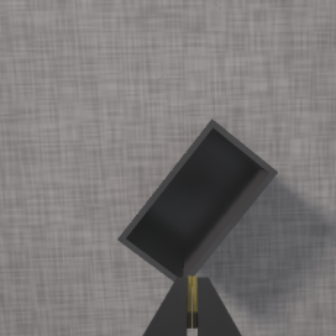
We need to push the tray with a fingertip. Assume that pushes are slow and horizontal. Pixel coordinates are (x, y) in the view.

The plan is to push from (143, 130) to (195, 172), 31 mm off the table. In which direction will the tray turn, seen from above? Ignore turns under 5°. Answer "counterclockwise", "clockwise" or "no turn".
clockwise
